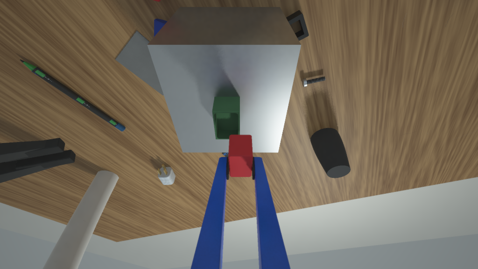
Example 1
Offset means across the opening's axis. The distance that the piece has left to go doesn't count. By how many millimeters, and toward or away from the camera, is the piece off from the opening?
9 mm away from the camera.

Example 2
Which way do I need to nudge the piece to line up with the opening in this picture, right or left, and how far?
Left, 12 mm
